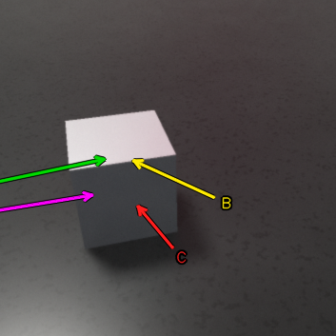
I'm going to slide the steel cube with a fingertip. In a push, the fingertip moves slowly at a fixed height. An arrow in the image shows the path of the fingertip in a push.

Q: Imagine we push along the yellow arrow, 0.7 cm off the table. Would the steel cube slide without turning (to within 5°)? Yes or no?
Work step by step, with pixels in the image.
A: The push goes from (213, 197) to (134, 160).
In the image, it goes mostly left.
The center of mass is at (121, 176). Projected to the push's height, it's at (123, 199).
The push's line passes above the center of mass.
Pushing left, above the center of mass, turns it counterclockwise.
Answer: No
